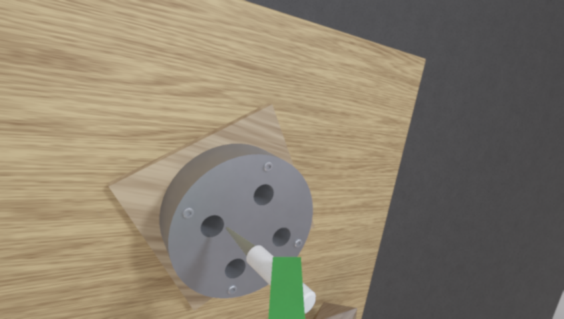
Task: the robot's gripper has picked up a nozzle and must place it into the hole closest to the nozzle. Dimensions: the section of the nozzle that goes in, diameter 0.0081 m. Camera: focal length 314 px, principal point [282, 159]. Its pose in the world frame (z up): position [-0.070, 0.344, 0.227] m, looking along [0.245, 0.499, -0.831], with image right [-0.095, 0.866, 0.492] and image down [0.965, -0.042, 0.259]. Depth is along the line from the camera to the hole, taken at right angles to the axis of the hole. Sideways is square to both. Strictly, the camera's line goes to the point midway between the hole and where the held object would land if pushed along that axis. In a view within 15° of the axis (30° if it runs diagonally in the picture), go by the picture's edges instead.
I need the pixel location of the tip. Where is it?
[226, 227]
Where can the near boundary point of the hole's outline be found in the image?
[206, 218]
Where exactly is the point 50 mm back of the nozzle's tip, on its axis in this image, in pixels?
[274, 273]
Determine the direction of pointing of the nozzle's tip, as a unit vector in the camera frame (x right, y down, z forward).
[-0.63, -0.32, 0.71]
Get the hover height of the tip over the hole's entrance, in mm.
13 mm
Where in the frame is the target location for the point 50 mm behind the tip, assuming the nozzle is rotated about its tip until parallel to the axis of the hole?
[260, 271]
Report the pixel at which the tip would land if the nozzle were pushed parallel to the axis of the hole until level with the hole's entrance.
[219, 219]
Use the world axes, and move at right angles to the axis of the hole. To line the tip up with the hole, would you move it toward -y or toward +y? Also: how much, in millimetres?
-y, 5 mm
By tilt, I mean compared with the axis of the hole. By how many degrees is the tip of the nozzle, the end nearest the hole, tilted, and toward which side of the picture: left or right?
6° to the left
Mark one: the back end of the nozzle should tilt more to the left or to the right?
left
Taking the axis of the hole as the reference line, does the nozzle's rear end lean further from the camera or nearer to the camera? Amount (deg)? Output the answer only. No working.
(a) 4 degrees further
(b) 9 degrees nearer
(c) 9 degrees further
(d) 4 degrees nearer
c
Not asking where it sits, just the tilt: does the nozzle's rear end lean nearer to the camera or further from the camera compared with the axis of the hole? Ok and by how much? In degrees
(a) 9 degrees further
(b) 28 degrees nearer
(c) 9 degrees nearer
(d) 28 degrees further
a
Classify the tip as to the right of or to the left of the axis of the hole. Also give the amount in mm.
right, 7 mm
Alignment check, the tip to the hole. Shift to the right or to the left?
left
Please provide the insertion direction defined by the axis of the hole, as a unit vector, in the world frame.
[0.00, 0.00, -1.00]
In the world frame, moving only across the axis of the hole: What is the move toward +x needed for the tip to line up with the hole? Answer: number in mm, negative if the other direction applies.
4
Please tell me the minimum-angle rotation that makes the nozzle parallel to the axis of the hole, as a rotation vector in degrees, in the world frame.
[10, -4, 0]
